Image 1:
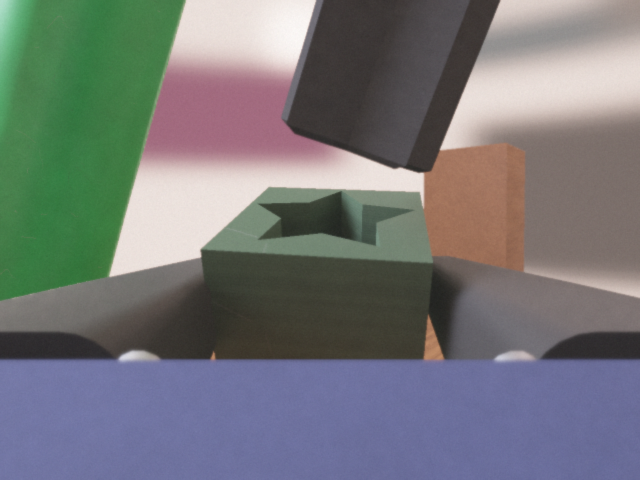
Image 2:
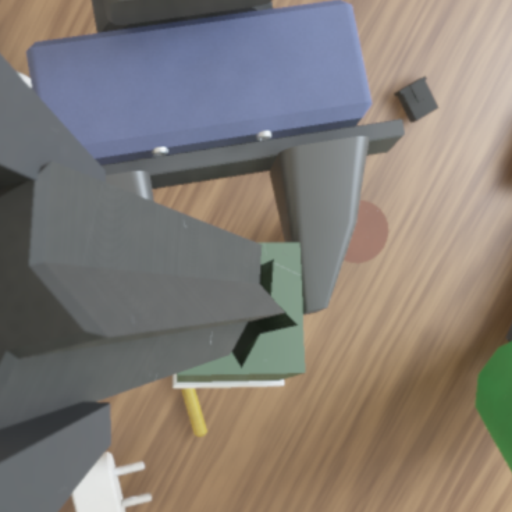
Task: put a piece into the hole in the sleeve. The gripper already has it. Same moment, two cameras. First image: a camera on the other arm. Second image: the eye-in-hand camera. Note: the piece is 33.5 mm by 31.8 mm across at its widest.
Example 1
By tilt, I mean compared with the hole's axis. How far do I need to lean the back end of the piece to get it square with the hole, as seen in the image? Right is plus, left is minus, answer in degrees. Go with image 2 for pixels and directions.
17.8°
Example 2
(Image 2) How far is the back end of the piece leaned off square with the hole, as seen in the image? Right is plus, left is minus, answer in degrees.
-17.8°
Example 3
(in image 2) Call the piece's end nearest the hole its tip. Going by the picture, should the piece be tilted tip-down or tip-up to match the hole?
tip-down
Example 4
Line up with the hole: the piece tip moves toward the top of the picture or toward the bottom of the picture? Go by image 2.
down
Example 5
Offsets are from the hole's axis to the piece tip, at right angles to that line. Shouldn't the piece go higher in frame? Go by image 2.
No
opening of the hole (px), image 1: [330, 215]
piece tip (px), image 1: [350, 150]
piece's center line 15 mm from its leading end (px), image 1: [377, 73]
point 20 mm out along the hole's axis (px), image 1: [329, 119]
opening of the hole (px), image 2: [239, 307]
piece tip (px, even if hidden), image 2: [229, 294]
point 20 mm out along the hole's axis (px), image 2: [246, 296]
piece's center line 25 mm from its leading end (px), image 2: [206, 294]
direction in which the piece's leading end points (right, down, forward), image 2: [0.25, -0.01, 0.97]
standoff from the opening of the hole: 14.2 mm
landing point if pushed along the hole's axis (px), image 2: [225, 302]
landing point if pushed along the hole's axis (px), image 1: [350, 218]
